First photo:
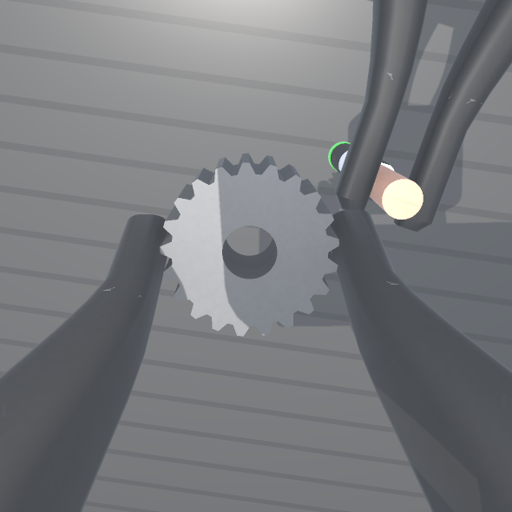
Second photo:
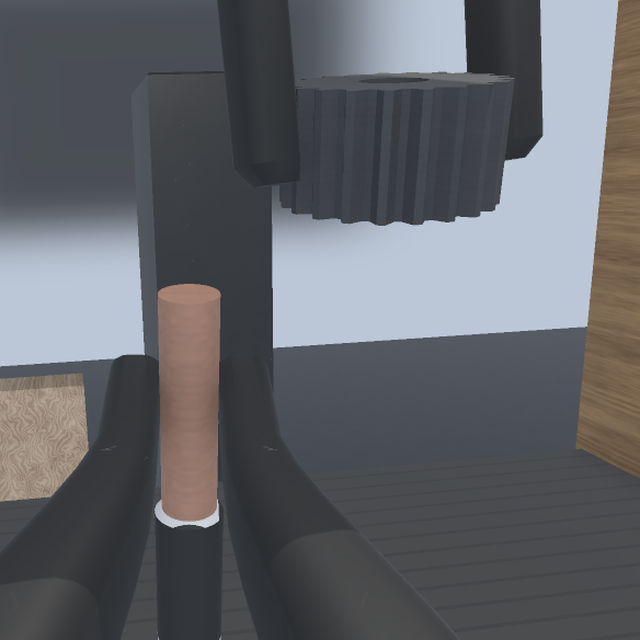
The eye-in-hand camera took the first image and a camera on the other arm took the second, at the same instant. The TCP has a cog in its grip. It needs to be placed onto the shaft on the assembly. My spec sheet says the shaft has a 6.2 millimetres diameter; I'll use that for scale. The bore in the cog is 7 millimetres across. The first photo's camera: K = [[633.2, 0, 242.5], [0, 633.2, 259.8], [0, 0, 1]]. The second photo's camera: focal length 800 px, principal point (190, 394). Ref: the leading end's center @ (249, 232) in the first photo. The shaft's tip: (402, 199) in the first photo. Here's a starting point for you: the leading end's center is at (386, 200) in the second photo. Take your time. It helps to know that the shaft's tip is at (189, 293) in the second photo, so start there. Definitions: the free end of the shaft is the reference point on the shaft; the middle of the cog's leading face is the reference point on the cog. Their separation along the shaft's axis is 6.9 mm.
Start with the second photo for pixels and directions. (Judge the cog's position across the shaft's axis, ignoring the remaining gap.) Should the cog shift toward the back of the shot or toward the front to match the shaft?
Toward the front
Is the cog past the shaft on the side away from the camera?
Yes
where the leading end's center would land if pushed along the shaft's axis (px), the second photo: (379, 263)
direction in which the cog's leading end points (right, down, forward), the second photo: [0.04, 0.90, 0.42]
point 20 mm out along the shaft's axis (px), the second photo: (189, 75)
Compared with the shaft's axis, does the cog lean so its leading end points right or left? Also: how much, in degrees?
right, 2.4°
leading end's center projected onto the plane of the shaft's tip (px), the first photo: (250, 223)
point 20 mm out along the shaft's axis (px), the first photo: (435, 223)
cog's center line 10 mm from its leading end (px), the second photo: (392, 101)
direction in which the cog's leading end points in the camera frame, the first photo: [0.00, -0.26, 0.97]
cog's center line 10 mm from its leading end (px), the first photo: (249, 248)
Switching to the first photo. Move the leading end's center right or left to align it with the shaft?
right
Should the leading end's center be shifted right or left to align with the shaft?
right
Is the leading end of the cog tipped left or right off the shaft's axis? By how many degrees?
left, 2.1°
